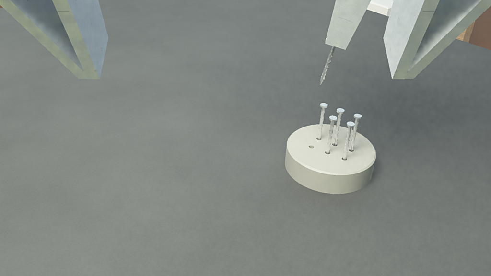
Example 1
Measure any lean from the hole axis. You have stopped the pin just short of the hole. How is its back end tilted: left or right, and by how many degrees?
Right, 10°
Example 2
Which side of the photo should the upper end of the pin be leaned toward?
The left.
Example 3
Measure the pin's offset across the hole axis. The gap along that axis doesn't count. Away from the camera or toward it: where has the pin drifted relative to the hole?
Away from it
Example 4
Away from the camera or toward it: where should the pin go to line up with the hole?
Toward it
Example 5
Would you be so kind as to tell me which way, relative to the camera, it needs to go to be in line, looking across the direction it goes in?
Toward the camera
